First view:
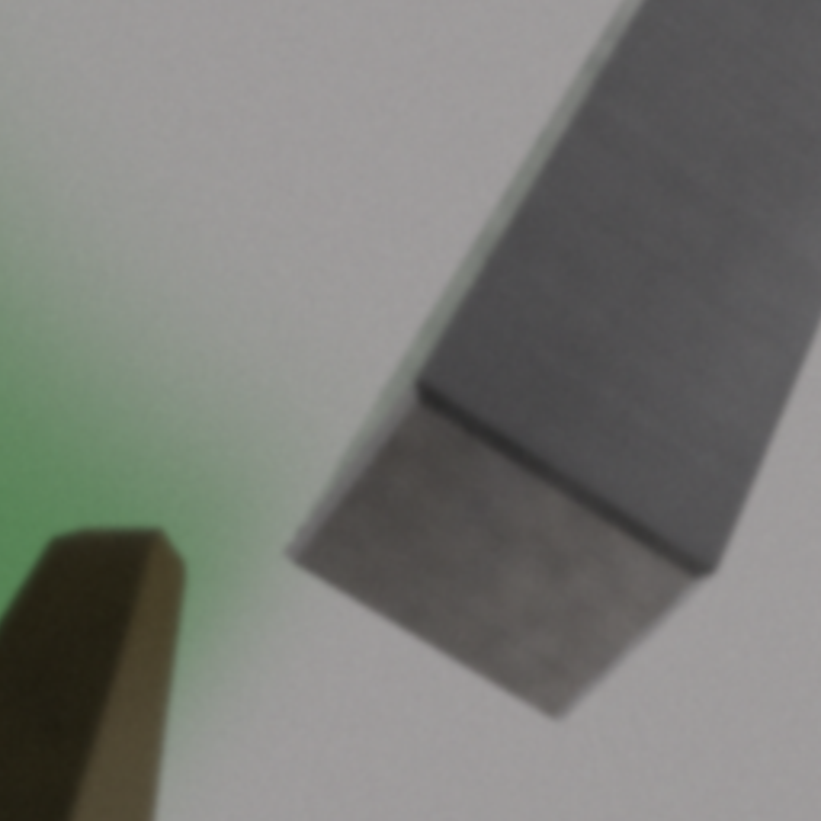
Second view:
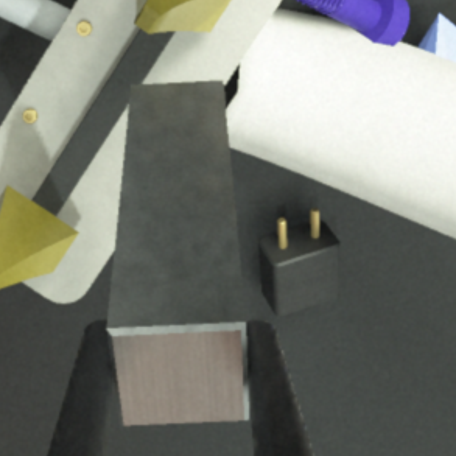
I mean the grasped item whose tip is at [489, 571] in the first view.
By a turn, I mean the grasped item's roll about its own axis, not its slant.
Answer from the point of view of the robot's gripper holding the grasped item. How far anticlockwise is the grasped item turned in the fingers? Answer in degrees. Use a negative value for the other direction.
3.6

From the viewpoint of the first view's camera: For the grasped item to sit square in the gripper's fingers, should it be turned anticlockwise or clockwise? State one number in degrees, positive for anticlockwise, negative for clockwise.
3.6

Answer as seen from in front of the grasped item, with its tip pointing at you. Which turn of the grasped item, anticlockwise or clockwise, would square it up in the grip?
Anticlockwise

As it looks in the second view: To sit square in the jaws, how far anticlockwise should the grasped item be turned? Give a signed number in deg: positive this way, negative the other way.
-3.6
